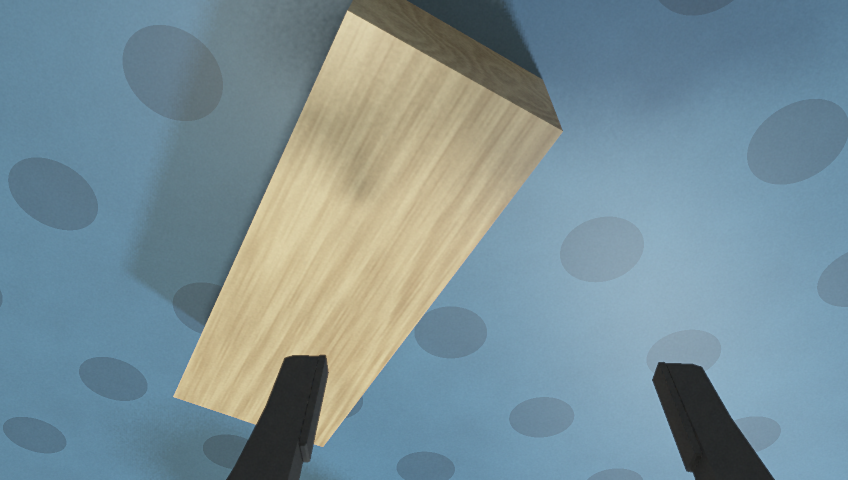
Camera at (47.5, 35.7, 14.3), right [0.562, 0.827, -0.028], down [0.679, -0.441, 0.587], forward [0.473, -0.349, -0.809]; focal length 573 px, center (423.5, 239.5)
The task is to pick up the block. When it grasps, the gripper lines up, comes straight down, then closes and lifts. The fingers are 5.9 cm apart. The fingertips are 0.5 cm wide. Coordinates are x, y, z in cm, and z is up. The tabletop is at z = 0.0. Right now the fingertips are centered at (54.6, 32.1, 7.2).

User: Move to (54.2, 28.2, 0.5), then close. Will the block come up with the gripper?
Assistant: No

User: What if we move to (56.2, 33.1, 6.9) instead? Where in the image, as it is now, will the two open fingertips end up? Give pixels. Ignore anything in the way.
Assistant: (419, 378) and (728, 385)

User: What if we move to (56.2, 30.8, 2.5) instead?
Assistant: (356, 281) and (576, 286)

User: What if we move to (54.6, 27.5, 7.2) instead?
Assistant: (160, 442) and (441, 449)

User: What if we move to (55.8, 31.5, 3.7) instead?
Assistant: (363, 291) and (606, 296)

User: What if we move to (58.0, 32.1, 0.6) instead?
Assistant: (433, 259) and (629, 262)

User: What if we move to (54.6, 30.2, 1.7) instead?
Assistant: (306, 234) and (524, 238)
